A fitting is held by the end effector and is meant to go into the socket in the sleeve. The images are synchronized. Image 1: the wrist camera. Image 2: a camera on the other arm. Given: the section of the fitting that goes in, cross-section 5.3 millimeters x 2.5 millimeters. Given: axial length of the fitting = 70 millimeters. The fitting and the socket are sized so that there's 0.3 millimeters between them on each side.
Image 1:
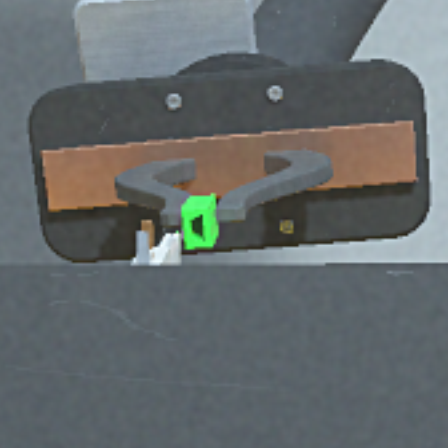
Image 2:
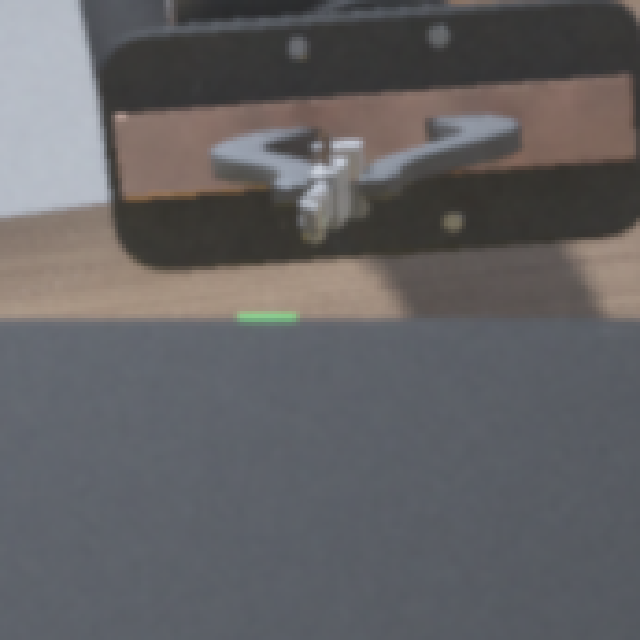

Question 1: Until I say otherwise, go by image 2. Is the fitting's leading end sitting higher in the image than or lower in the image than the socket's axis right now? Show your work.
Leading end at (308, 221), socket at (269, 356)
Gap along the axis ≈ 66.1 mm
Pushed straight in, it lands at (250, 296)
Its miss has a component of 59.9 px up in the image
Scale that way ≈ 8.92 px/mm
Offset = 59.9 / 8.92 = 6.7 mm
Final answer: Higher
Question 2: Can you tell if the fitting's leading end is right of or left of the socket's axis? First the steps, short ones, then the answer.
Leading end at (308, 221), socket at (269, 356)
Gap along the axis ≈ 66.1 mm
Pushed straight in, it lands at (250, 296)
Its miss has a component of 17.5 px left
Scale that way ≈ 9.06 px/mm
Offset = 17.5 / 9.06 = 1.9 mm
Final answer: Left
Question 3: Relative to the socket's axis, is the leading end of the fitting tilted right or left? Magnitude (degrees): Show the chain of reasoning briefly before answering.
Leading end at (308, 221)
50 mm back along its center line: (334, 187)
If it were straight, that would be at (336, 185)
The difference has a component of 1.4 px left
At about 5.74 px/mm, that's 1.4 / 5.74 = 0.2 mm
Its tail end leans asin(0.2 / 50) = 0° that way
Final answer: 0°
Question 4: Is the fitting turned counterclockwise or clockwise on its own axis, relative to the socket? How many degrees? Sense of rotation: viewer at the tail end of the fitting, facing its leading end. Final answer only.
Clockwise, 4°
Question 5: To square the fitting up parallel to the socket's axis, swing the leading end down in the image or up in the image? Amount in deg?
0°
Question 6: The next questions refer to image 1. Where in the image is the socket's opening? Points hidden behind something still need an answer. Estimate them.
(196, 228)
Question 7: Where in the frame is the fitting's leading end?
(173, 246)
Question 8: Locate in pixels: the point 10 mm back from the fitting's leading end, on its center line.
(167, 256)
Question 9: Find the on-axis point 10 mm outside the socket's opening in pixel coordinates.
(193, 235)
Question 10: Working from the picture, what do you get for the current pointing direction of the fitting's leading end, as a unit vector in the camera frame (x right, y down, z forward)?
[-0.02, -0.24, 0.97]
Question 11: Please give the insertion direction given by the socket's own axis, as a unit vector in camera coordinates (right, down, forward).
[-0.01, -0.24, 0.97]
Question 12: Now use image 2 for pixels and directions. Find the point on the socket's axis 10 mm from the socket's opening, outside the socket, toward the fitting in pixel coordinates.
(280, 339)
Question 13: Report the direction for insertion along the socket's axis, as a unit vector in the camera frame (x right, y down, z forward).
[0.00, 0.22, -0.98]
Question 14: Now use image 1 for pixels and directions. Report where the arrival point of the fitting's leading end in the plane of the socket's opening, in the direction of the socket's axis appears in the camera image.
(202, 198)
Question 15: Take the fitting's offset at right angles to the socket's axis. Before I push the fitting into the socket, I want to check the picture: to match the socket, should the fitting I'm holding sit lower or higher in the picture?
lower
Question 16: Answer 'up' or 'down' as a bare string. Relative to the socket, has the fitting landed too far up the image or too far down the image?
up
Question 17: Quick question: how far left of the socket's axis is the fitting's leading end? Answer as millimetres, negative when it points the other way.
-1.4
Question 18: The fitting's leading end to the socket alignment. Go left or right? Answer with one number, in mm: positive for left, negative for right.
1.4
